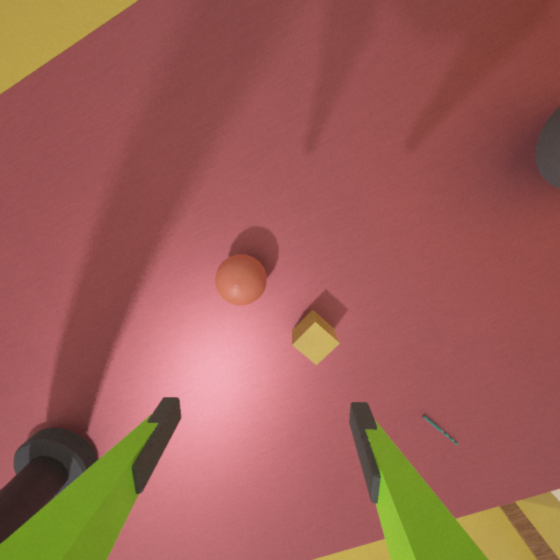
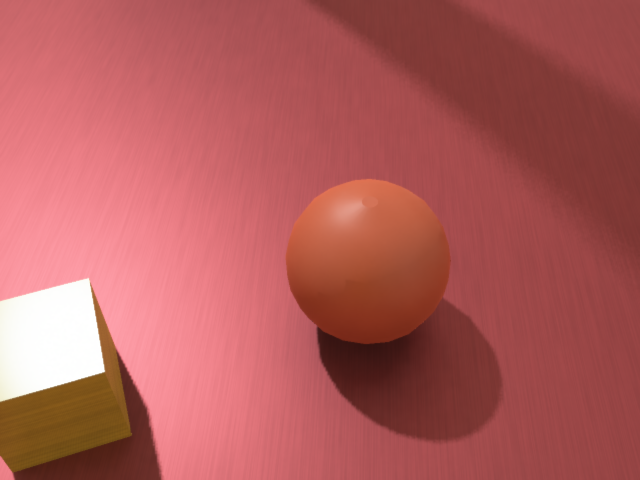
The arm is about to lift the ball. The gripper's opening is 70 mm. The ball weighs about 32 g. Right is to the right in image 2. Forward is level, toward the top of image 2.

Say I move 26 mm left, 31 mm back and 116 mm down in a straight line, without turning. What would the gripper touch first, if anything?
Nothing
